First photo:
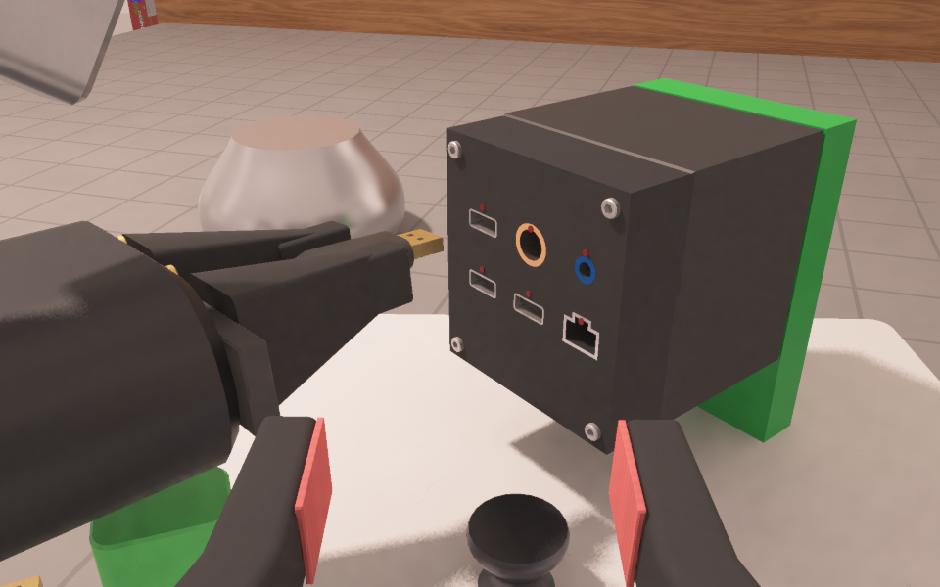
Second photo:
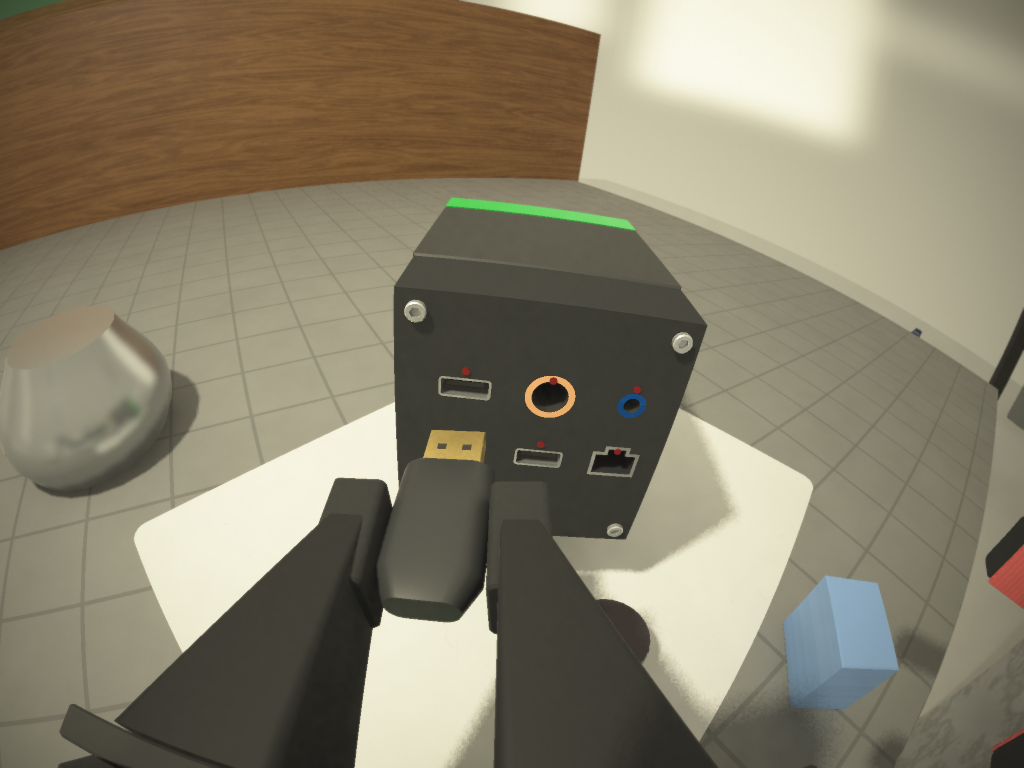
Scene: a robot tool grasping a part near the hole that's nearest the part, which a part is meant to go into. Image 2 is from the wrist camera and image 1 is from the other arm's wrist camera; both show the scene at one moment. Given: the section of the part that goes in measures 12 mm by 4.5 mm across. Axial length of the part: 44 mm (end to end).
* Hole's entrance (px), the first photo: [482, 223]
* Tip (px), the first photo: [432, 239]
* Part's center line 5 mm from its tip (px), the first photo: [418, 243]
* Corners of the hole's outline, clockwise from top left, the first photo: [470, 210], [495, 221], [495, 236], [470, 224]
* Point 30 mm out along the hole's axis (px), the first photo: [403, 247]
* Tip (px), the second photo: [458, 438]
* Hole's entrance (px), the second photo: [464, 388]
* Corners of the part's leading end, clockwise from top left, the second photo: [431, 429], [485, 431], [486, 447], [433, 444]
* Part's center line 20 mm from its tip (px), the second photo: [444, 503]
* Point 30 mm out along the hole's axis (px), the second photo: [450, 468]
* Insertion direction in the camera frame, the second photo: [0.02, -0.54, 0.84]
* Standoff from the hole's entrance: 20.0 mm
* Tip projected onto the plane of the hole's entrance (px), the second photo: [467, 388]
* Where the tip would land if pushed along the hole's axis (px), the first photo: [484, 223]
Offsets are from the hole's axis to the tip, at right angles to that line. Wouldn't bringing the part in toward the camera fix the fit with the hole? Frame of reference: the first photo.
No
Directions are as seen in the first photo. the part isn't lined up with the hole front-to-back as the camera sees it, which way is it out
forward, toward the camera
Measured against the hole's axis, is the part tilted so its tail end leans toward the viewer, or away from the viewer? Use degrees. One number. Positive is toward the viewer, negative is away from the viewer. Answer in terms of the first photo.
-2
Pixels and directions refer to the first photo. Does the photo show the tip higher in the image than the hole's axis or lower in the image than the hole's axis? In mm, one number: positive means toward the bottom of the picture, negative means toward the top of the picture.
0.3
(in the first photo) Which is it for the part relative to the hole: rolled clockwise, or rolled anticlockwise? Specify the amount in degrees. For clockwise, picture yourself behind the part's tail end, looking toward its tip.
7° anticlockwise
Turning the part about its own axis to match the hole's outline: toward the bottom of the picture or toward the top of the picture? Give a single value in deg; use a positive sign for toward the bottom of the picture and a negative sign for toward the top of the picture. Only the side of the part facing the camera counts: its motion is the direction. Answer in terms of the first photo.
7
